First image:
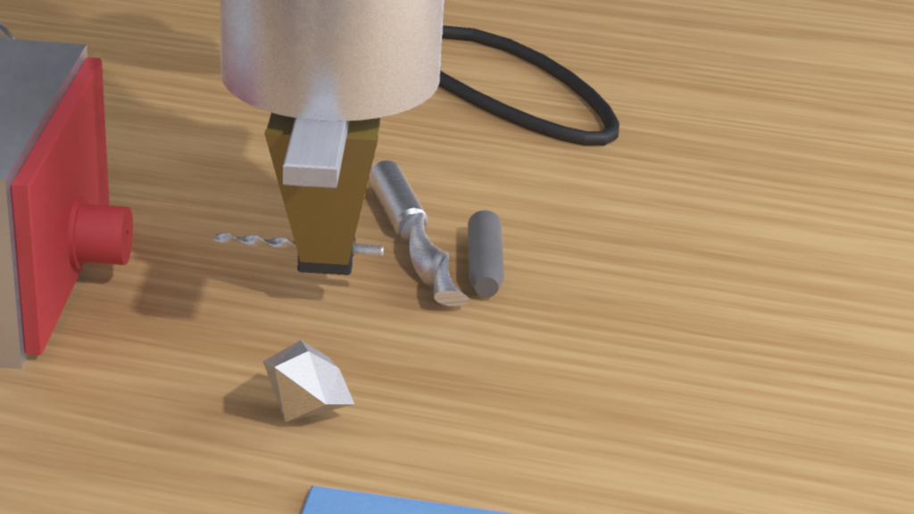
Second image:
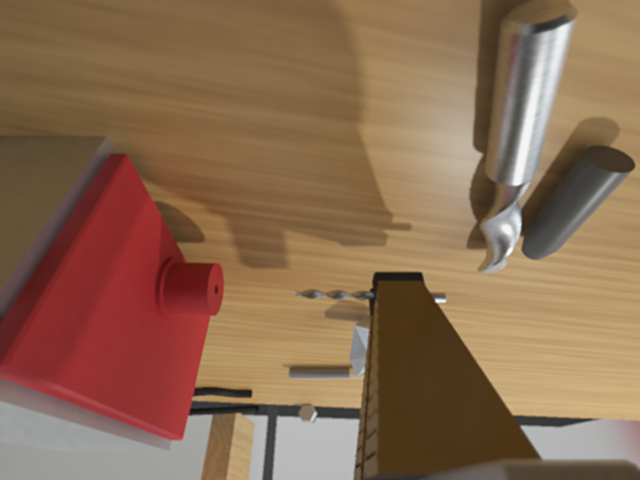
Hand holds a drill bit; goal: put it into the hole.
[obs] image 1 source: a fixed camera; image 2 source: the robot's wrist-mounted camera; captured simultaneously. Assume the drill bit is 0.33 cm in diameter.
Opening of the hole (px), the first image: [127, 236]
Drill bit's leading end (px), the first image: [215, 237]
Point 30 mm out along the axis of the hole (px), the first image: [228, 242]
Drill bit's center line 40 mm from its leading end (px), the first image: [350, 248]
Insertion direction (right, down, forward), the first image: [-1.00, -0.07, 0.00]
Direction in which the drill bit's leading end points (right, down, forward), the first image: [-1.00, -0.08, 0.04]
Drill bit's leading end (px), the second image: [295, 293]
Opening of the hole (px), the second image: [216, 289]
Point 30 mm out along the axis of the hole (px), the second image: [307, 289]
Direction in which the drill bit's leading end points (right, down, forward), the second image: [-1.00, -0.03, -0.03]
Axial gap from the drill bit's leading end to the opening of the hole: 26.2 mm
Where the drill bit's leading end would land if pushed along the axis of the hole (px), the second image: [215, 293]
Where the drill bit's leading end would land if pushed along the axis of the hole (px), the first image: [126, 231]
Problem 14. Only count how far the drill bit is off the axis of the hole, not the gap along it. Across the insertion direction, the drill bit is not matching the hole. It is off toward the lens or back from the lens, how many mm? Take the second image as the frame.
Toward the lens, 0.7 mm.
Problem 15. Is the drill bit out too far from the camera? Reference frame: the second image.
No
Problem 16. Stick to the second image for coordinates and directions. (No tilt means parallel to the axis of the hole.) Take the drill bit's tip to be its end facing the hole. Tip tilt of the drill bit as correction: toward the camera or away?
As correction, the tip should be tilted 2° away from the camera.
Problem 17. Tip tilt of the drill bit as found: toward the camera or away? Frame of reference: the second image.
As found, the tip is tilted 2° toward the camera.
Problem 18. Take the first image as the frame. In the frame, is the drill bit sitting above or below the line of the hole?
Above
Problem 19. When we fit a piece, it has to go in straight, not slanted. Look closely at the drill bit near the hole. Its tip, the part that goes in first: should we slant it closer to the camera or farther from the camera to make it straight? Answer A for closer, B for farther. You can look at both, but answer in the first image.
A
